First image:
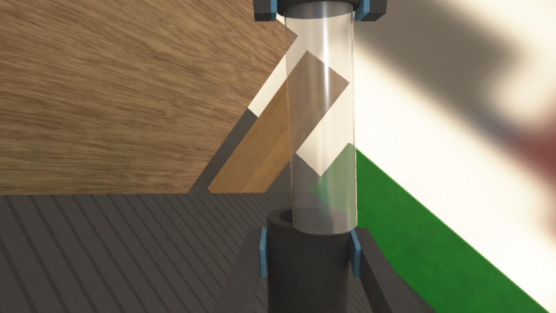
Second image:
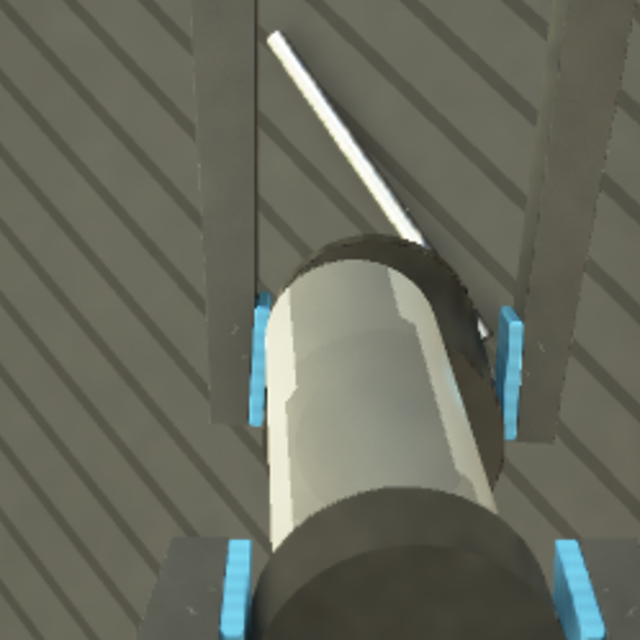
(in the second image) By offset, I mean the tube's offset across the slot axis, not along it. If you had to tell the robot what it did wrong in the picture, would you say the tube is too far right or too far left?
I'd say it's too far left.
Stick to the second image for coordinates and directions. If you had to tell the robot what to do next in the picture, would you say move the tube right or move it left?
I'd say move it right.
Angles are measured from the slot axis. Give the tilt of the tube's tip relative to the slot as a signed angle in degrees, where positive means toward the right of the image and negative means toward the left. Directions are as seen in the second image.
-2°
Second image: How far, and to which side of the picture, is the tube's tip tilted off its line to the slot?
2° to the left
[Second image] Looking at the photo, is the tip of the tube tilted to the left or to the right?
To the left.
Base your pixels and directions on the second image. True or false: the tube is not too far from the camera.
True
